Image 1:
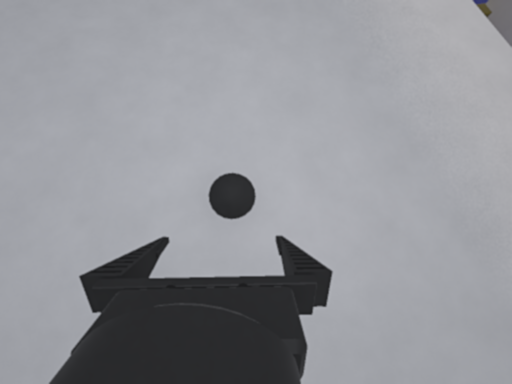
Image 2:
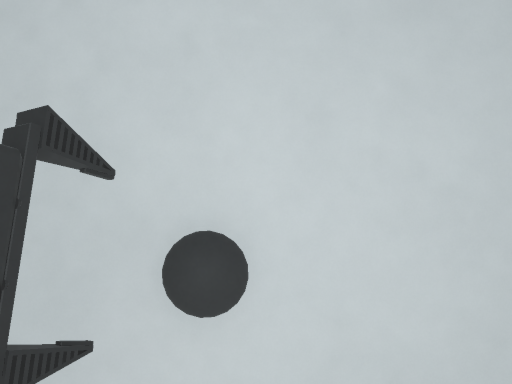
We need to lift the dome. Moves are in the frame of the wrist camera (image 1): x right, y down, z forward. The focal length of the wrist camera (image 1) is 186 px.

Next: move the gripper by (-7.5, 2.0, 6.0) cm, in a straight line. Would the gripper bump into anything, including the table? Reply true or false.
true
